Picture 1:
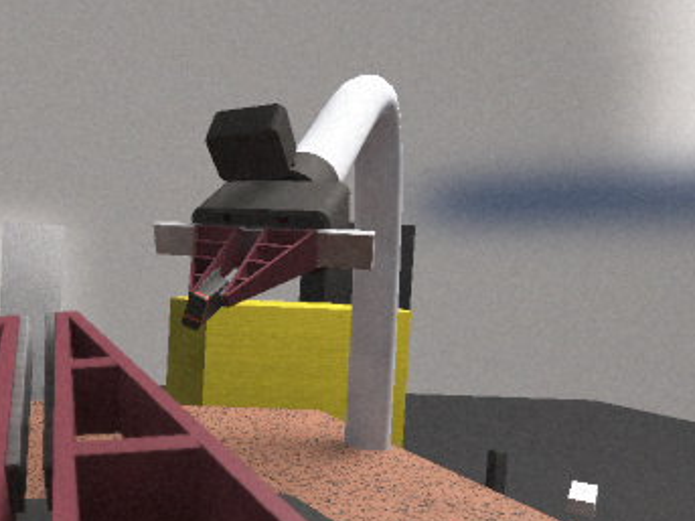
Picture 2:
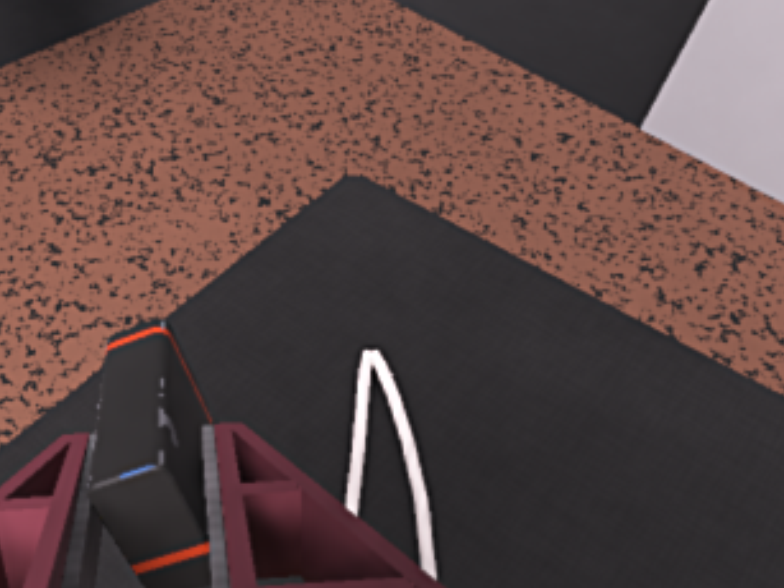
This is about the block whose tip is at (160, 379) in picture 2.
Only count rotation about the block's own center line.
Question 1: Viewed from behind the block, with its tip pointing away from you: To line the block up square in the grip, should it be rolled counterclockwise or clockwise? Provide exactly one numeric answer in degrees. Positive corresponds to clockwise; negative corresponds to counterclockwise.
+18

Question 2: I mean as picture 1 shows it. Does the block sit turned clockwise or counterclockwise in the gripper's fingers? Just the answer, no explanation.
clockwise
